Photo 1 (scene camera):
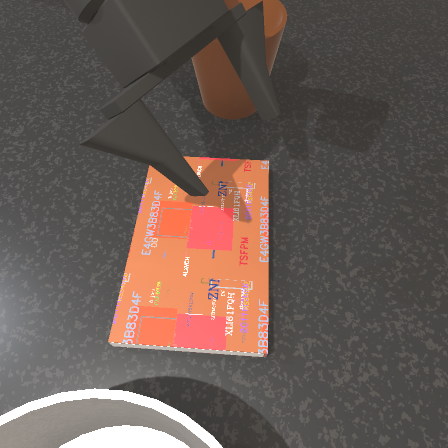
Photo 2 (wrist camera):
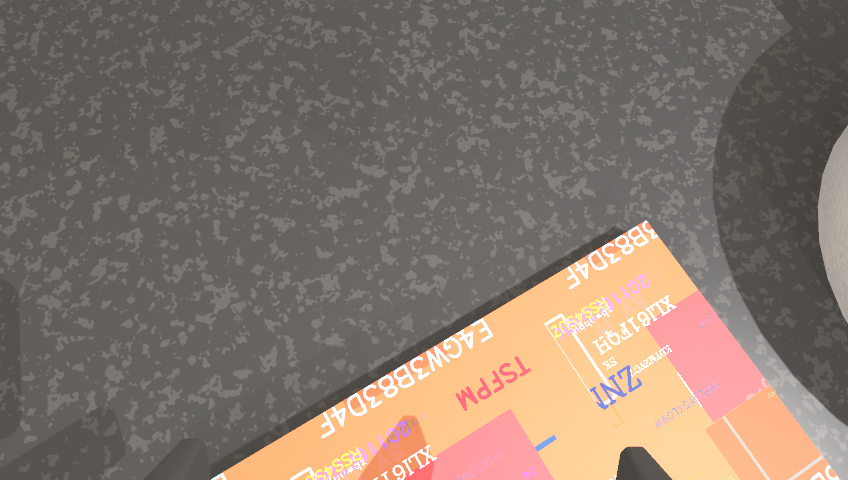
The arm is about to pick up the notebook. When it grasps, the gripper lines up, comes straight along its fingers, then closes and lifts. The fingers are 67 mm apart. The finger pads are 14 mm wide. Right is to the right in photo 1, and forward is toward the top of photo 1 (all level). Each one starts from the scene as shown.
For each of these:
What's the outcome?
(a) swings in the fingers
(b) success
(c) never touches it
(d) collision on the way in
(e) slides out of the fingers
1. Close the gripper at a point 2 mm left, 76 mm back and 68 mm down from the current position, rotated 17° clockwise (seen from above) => d
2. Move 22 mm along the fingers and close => c
